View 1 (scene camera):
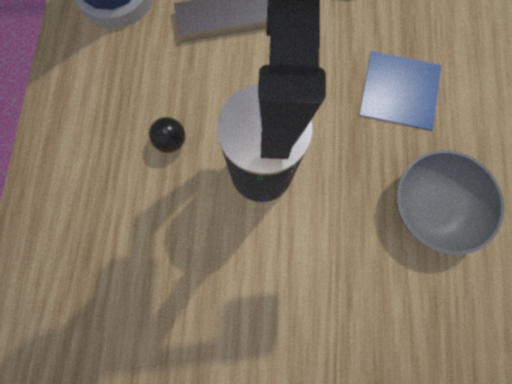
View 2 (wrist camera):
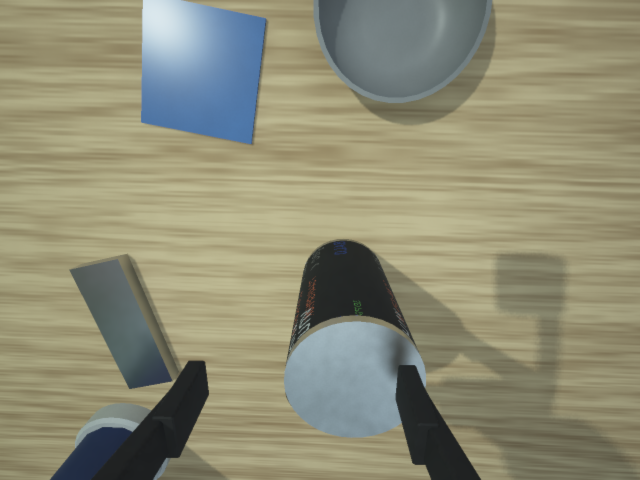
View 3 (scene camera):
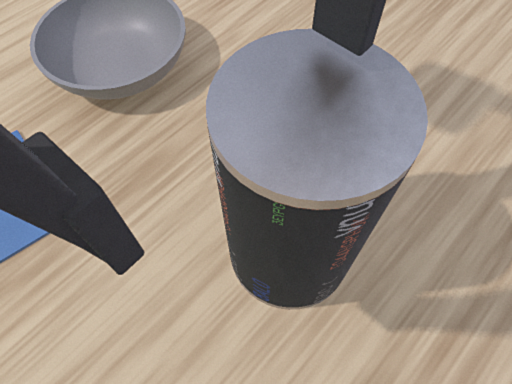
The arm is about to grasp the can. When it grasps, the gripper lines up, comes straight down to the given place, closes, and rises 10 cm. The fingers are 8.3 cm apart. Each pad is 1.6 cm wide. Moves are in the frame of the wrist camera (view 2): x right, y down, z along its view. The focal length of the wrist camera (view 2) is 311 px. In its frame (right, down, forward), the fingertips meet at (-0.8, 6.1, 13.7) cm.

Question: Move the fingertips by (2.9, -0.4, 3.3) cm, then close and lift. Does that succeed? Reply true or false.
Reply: true
